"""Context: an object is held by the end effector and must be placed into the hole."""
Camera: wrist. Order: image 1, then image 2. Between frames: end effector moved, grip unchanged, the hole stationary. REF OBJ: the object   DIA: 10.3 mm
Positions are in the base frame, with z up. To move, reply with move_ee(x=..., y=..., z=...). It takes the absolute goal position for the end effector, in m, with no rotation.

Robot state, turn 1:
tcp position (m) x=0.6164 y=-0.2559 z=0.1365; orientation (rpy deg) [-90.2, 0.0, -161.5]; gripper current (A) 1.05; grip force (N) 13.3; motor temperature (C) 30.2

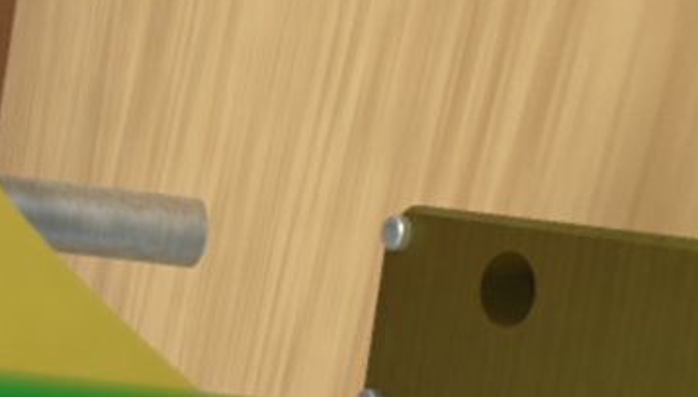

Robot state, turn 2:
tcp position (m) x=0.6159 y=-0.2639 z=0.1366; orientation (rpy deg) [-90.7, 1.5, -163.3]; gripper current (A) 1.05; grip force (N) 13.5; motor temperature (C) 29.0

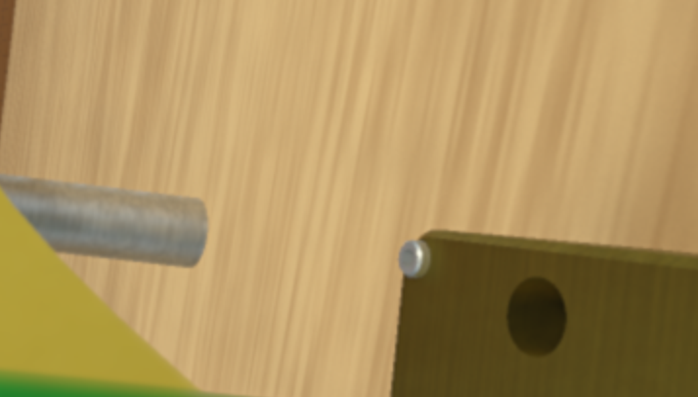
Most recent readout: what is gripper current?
1.05 A
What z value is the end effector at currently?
0.1366
